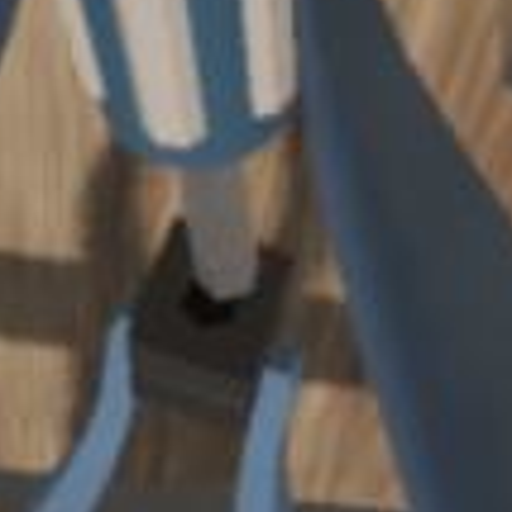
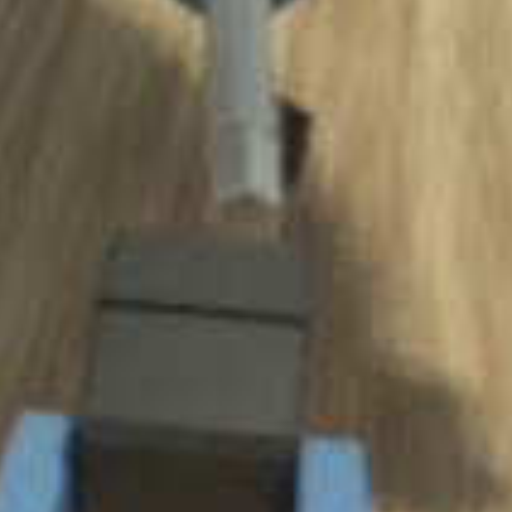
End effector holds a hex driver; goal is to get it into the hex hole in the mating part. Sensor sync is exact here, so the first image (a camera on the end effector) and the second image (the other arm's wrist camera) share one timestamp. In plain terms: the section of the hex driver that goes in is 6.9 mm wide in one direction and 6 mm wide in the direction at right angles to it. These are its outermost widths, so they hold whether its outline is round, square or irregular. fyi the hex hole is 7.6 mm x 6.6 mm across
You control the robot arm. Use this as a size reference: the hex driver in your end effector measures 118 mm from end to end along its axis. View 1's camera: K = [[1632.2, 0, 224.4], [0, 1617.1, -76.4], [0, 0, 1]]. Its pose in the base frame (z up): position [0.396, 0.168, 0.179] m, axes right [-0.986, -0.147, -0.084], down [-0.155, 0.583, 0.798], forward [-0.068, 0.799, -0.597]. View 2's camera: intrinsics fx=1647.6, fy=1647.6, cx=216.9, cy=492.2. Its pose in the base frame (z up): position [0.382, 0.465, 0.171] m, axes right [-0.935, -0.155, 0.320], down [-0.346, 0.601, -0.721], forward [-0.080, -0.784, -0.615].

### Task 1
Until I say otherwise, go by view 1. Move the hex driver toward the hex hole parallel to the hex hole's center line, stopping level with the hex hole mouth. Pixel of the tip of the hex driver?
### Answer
(224, 312)

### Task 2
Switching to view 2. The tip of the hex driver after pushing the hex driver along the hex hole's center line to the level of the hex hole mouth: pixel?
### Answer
(233, 311)

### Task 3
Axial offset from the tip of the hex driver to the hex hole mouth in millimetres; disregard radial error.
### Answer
13.3 mm

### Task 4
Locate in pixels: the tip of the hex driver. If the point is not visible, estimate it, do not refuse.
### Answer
(243, 219)

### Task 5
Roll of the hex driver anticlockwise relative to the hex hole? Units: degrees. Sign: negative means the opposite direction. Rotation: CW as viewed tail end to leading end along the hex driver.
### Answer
3.4

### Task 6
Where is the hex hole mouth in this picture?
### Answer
(205, 322)

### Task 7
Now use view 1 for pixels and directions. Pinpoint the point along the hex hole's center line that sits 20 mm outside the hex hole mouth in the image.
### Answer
(215, 234)

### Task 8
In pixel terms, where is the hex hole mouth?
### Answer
(211, 296)

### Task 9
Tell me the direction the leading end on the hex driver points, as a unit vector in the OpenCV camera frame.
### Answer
[0.06, 0.54, 0.84]

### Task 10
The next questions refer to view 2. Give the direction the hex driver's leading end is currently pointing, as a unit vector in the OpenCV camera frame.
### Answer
[0.01, 0.71, -0.70]

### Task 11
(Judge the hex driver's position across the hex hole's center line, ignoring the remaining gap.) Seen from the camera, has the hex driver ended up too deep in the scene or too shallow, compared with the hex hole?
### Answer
Too shallow

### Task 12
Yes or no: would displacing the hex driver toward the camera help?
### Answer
No

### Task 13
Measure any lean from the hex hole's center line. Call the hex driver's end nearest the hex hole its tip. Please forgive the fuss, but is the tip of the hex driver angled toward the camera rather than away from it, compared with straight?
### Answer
No

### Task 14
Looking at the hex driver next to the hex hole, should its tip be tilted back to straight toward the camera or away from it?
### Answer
Its tip should be tilted back toward the camera.

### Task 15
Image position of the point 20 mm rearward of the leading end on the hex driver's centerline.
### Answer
(239, 93)

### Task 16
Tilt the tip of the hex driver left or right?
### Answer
Left

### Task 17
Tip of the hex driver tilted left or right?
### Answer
Right

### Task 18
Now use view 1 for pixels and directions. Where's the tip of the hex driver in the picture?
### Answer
(227, 273)

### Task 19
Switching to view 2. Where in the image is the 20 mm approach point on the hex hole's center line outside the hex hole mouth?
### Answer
(222, 187)
